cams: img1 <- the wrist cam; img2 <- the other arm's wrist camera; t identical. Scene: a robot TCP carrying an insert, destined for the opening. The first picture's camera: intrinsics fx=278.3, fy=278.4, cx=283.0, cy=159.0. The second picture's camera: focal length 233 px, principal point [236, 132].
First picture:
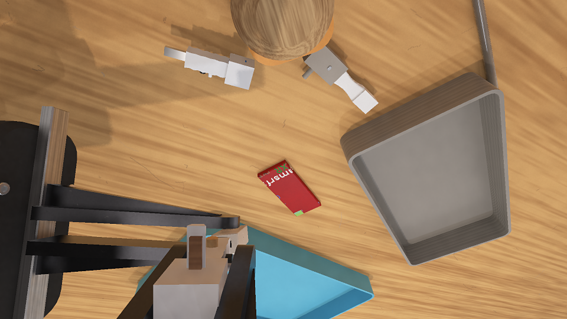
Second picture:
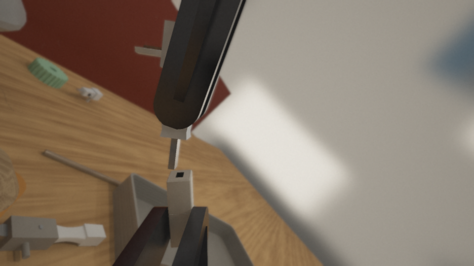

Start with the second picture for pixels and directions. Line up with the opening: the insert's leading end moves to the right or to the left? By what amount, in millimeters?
Right, 2 mm
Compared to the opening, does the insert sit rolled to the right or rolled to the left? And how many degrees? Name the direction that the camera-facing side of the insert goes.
Left, 6 degrees
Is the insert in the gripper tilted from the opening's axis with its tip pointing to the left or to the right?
Left
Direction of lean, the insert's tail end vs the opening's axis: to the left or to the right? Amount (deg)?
Right, 9 degrees
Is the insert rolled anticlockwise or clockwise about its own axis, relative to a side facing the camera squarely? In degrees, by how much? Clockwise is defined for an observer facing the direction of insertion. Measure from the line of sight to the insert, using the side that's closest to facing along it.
Hard to tell from this view: probably between 40 degrees clockwise and 6 degrees clockwise. I'd look again from closer, or from another side.
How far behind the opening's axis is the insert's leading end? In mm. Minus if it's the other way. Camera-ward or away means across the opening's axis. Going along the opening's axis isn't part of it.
0
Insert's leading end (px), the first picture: [221, 239]
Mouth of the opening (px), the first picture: [224, 244]
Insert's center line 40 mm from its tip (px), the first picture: [192, 299]
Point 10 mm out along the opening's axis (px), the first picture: [218, 250]
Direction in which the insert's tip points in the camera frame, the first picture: [-0.07, -0.04, 1.00]
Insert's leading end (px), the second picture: [172, 167]
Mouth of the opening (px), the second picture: [179, 174]
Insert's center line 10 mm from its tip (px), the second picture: [175, 138]
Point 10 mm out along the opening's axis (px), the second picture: [178, 146]
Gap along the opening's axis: 3 mm
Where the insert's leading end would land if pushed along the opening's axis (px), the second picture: [173, 175]
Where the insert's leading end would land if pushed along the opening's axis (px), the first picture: [223, 238]
